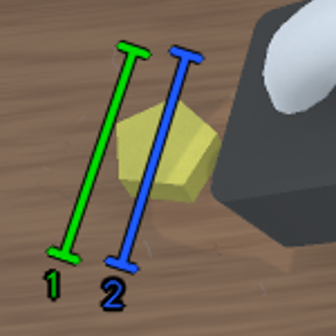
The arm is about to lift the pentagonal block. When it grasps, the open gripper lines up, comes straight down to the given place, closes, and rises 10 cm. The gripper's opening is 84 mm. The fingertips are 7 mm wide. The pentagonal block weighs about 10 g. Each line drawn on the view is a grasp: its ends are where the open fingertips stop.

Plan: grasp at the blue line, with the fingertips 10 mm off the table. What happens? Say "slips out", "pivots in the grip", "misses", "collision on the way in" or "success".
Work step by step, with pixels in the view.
Open fingertips: (121, 264) and (186, 54)
Way in: clear.
The fingers overlap it by 4 mm from their tips.
Width at the pads: 33 mm
Once gripped, the pads press on it head-on.
Weight: about 10 g
Center of mass: (167, 152), 3 mm horizontally from the middle of where it's gripped
The pads can hold that.
Answer: success
